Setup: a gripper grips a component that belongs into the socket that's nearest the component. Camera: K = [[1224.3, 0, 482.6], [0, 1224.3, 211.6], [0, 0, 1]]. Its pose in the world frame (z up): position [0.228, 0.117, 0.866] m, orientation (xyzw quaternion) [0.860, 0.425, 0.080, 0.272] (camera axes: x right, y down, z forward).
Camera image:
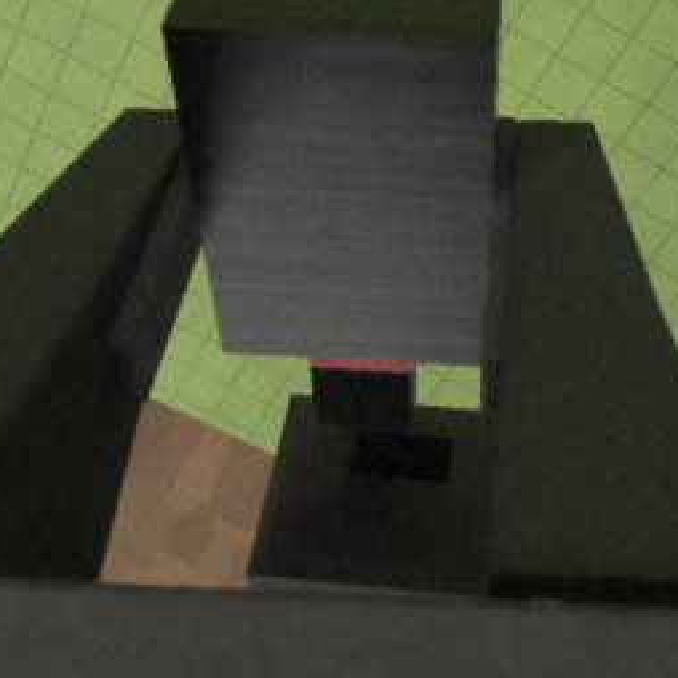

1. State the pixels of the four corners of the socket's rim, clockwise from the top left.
(357, 429), (453, 438), (448, 483), (349, 474)
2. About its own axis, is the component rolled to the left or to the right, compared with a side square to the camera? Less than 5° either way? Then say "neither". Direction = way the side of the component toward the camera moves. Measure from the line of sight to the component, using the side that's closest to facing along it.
Left
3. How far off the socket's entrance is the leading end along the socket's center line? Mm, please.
3.8 mm
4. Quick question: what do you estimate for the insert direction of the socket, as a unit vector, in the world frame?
[0.73, -0.66, -0.18]
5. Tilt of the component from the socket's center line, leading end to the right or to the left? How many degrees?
1° right
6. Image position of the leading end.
(367, 408)
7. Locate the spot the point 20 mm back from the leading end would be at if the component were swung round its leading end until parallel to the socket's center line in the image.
(360, 276)
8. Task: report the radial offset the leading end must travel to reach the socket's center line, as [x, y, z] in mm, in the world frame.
[3.1, 2.7, 2.9]
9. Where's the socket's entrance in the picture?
(402, 456)
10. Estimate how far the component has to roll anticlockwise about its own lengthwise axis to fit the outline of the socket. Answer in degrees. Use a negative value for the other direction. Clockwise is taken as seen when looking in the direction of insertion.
-2
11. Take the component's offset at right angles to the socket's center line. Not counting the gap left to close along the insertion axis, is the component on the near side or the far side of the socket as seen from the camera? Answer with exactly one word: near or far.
far
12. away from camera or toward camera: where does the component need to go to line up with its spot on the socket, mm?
toward camera, 3.7 mm
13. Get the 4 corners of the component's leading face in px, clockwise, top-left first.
(326, 386), (414, 391), (410, 430), (319, 425)
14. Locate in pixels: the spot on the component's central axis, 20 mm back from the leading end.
(358, 276)
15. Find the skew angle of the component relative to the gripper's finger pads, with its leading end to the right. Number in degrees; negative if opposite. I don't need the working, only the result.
-1
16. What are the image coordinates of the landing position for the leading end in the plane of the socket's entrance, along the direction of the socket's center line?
(368, 429)
